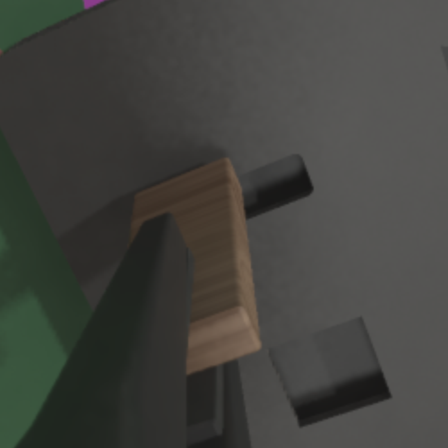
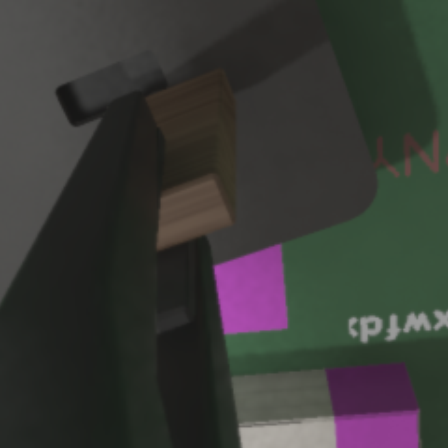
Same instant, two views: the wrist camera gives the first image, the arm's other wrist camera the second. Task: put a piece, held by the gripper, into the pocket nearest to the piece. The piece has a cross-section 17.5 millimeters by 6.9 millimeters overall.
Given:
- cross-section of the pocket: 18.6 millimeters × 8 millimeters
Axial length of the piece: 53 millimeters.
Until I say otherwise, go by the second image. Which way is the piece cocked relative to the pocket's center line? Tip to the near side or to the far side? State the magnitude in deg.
4° to the far side
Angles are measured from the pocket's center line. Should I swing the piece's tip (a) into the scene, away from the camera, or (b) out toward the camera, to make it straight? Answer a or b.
b
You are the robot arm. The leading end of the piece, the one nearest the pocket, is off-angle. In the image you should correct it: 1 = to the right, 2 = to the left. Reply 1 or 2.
2
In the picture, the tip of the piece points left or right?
right
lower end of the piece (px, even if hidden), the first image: [187, 191]
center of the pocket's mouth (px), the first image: [256, 192]
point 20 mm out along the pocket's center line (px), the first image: [260, 231]
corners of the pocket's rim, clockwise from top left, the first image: [198, 191], [300, 151], [315, 193], [215, 231]
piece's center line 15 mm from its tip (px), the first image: [187, 227]
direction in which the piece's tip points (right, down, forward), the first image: [0.05, -0.52, 0.85]
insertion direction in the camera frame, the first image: [0.08, -0.45, 0.89]
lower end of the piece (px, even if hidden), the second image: [180, 104]
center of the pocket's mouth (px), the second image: [111, 89]
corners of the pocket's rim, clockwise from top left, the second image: [52, 88], [152, 47], [170, 90], [72, 129]
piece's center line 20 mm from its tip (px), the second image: [174, 140]
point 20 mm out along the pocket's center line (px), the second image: [100, 132]
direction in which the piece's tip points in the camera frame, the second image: [0.12, -0.39, 0.91]
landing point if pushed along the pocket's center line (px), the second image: [181, 96]
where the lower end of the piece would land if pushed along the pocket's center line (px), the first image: [188, 185]
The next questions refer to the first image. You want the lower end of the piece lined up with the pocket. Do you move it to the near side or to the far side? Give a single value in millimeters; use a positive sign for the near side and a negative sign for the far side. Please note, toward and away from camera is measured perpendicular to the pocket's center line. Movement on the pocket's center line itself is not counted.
-1.4
